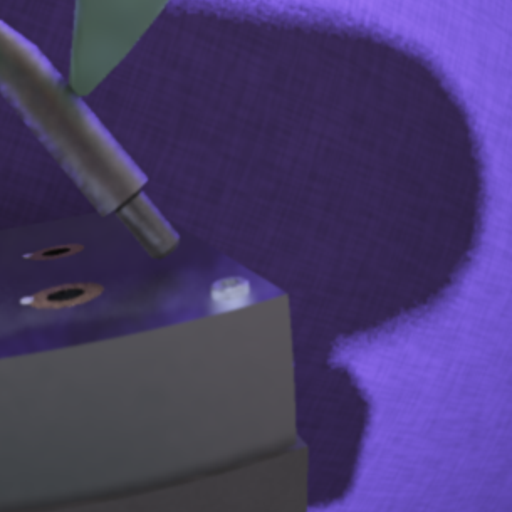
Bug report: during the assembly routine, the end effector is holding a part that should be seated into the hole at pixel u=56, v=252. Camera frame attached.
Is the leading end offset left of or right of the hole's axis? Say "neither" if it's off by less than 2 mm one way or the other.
right
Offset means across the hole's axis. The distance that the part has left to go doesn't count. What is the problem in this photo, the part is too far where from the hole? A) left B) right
B
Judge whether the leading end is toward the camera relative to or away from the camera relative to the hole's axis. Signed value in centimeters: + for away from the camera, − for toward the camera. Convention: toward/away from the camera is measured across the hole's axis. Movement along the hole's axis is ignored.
-2.45
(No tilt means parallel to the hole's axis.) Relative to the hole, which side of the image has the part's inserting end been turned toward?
Right
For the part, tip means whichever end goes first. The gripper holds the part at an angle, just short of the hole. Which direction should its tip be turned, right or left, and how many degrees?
Left, 29 degrees
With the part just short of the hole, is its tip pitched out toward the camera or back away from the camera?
Out toward the camera
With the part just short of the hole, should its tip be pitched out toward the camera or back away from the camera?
Back away from the camera
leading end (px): (169, 251)
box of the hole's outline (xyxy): [42, 248, 70, 256]
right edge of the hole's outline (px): (70, 249)
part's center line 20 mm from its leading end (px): (88, 153)
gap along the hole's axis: 0.23 cm
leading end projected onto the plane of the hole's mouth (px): (171, 264)
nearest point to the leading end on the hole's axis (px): (54, 241)
